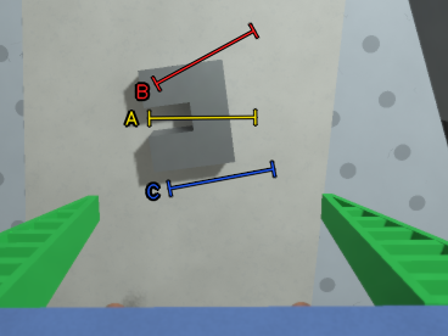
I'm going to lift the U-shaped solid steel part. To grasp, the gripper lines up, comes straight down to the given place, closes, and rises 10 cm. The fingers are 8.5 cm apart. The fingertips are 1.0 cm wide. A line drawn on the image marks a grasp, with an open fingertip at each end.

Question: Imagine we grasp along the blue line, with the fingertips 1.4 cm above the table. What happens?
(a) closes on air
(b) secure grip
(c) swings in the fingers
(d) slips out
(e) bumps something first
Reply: a
